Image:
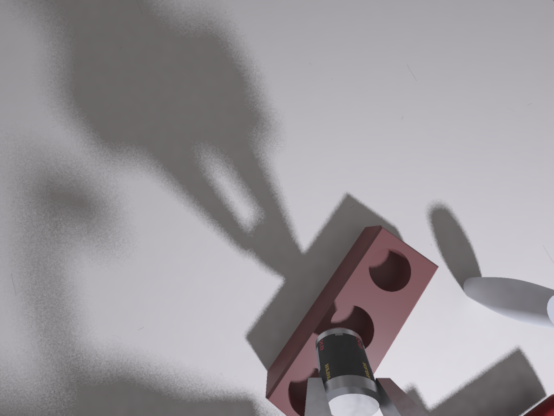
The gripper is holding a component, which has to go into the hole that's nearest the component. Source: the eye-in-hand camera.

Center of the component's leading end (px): (337, 340)
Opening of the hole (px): (352, 328)
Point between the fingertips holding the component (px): (348, 387)
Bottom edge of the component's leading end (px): (335, 352)
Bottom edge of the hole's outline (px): (353, 352)
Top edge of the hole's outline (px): (350, 305)
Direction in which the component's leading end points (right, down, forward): [0.05, -0.40, 0.91]
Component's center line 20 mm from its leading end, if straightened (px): (348, 359)
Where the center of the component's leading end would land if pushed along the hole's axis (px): (331, 329)
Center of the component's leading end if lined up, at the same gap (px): (360, 339)
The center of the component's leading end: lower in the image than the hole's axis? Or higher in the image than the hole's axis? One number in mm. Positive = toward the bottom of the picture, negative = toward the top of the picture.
+0.9
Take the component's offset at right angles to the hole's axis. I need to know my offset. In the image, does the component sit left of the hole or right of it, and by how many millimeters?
Left of it, 15.3 mm
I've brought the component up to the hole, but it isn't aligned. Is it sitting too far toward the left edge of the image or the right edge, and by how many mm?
The left edge, 15.3 mm
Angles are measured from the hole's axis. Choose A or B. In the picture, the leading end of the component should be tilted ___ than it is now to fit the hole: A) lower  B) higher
A
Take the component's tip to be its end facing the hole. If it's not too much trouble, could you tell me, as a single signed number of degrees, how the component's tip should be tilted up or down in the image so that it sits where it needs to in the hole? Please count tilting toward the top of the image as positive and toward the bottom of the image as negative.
-32°
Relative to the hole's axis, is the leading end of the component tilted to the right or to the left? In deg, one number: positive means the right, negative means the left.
+3
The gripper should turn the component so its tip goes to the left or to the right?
So the tip goes to the left.
